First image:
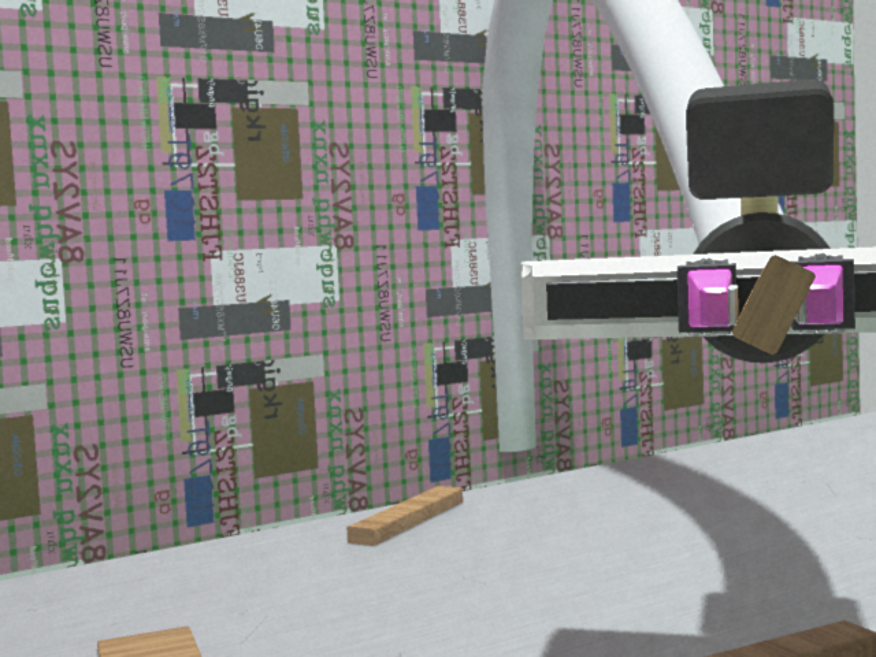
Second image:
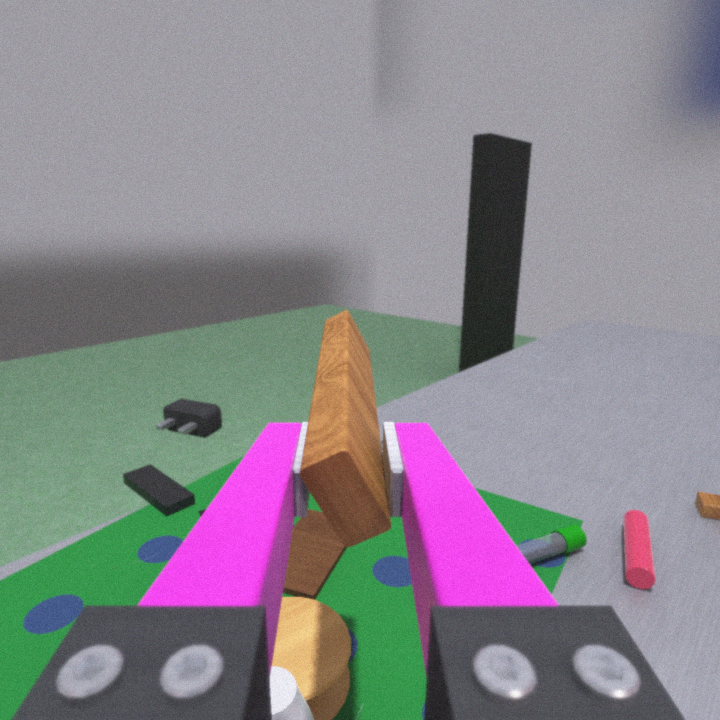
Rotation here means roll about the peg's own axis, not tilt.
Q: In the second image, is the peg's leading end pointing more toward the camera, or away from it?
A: Away
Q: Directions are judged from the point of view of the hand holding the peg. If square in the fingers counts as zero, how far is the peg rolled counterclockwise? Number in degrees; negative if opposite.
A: 28
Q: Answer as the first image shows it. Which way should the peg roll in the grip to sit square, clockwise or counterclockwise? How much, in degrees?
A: 28° counterclockwise
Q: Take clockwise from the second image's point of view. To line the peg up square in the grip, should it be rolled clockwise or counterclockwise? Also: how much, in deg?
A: 28° clockwise
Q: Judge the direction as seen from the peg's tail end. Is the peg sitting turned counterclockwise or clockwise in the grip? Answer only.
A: Counterclockwise
